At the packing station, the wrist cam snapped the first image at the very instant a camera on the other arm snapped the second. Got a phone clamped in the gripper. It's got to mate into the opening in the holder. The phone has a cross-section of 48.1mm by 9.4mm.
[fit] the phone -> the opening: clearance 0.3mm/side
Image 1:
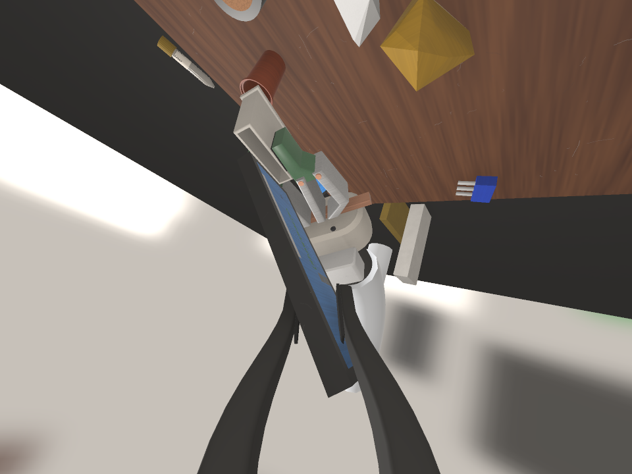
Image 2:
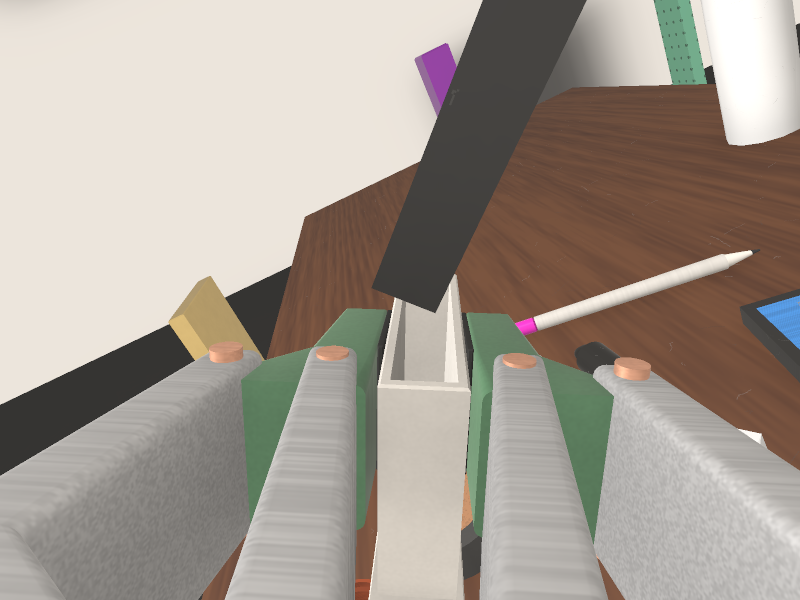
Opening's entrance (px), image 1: (266,158)
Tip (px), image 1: (264,178)
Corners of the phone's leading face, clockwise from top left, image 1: (236,159), (249,151), (286,192), (276,198)
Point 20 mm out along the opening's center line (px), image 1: (263,178)
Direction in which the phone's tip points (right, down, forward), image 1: [-0.40, -0.78, 0.47]
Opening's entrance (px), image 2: (426,316)
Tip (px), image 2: (424,229)
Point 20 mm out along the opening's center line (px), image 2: (430,211)
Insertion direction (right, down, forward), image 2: [-0.01, 0.93, 0.36]
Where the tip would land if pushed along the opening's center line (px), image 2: (421,321)
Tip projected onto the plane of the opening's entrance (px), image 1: (267,161)
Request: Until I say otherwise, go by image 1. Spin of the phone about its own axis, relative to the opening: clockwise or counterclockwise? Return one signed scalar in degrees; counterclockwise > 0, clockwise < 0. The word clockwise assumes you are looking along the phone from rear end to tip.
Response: -4
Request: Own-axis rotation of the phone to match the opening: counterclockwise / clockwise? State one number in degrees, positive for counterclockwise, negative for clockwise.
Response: 4
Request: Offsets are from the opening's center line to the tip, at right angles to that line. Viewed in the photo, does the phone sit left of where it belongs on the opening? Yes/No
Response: No
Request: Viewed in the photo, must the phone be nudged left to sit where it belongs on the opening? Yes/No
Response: Yes
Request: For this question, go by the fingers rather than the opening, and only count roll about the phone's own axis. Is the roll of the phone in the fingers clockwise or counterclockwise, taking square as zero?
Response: Counterclockwise
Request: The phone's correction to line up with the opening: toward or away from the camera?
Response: Toward
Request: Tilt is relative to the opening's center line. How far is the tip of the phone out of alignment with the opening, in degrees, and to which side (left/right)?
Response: 22 degrees, left
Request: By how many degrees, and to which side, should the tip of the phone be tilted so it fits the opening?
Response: 22° to the right
